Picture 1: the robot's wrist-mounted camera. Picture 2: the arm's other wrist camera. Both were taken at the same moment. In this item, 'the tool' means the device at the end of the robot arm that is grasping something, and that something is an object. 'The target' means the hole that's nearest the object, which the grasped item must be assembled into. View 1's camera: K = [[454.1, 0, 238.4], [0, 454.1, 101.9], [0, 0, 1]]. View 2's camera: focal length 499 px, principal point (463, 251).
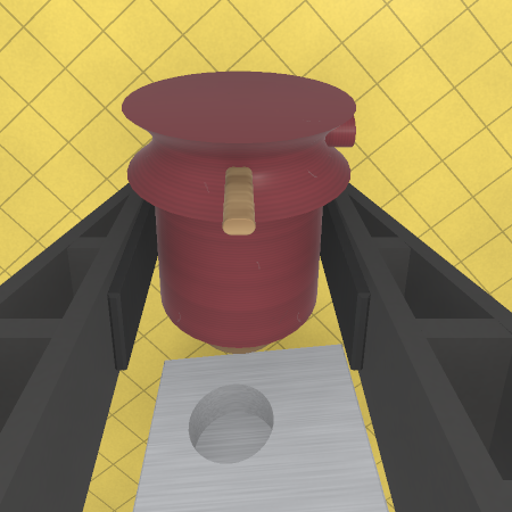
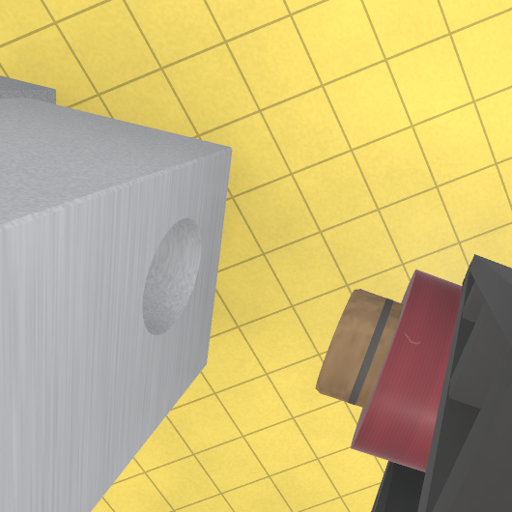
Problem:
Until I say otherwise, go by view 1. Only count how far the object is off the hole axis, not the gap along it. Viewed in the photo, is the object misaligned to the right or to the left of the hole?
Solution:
Right
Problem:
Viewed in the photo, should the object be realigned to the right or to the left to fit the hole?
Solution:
Left
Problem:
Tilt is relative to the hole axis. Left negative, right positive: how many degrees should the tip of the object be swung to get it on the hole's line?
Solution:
6°
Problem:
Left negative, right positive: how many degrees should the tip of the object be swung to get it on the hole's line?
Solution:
6°
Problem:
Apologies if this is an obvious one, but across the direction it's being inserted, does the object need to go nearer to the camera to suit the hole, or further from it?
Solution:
further
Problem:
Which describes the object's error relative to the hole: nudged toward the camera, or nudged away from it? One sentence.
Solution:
It's nudged toward the camera.
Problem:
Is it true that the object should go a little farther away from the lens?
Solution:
Yes
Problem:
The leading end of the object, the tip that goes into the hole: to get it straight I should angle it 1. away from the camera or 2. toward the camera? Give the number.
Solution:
2
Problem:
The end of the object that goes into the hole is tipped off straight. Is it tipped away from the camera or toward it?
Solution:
away
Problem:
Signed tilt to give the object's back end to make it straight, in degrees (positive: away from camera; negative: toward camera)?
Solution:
+5°
